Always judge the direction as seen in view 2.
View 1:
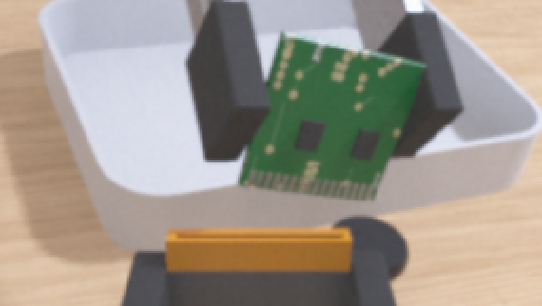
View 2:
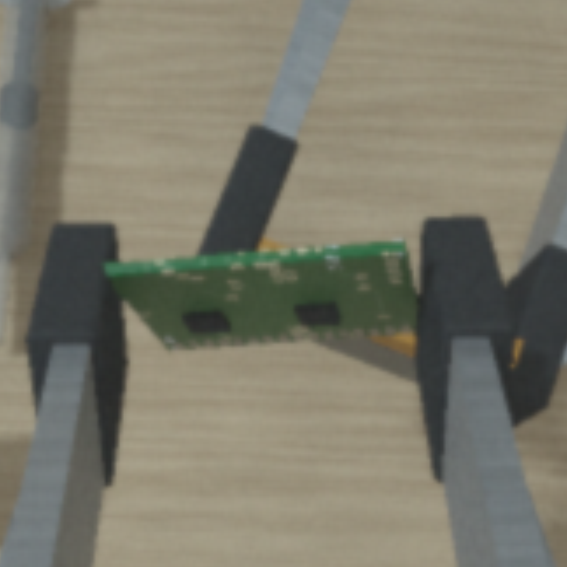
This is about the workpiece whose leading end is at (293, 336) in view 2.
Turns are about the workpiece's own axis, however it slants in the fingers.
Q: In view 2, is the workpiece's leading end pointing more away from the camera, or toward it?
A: Away

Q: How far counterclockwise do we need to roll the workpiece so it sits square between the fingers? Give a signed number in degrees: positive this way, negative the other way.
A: -1
